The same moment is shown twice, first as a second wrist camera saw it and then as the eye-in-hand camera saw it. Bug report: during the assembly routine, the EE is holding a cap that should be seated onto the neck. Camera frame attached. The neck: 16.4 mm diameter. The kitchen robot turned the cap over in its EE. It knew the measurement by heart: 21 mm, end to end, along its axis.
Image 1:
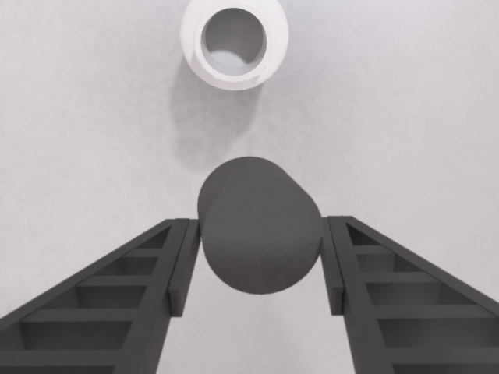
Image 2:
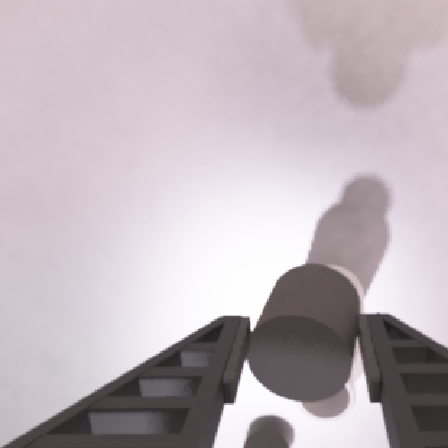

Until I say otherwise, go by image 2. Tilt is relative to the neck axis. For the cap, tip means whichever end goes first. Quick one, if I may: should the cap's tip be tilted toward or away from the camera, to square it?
Away
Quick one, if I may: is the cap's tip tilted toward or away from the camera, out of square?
Toward
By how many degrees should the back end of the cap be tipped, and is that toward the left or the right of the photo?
6.2°, toward the right.
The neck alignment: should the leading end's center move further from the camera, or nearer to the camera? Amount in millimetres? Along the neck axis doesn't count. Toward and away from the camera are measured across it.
Further, 32 mm
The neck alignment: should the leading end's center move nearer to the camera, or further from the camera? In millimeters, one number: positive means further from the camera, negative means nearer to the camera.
+32
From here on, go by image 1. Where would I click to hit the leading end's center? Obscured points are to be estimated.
(247, 206)
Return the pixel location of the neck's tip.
(233, 42)
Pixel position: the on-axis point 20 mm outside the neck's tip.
(232, 50)
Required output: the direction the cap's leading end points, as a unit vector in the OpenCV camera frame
[-0.13, -0.21, 0.97]
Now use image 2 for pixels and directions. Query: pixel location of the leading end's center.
(315, 304)
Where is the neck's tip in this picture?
(325, 398)
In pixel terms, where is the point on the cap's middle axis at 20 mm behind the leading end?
(298, 357)
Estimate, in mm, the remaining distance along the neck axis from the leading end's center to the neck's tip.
9 mm
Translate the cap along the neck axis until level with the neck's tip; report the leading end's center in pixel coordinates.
(316, 288)
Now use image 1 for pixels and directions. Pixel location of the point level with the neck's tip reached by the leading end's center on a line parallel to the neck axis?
(247, 192)
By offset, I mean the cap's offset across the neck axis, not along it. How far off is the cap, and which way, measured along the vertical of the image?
32 mm toward the bottom
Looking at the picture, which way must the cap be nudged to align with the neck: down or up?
Up
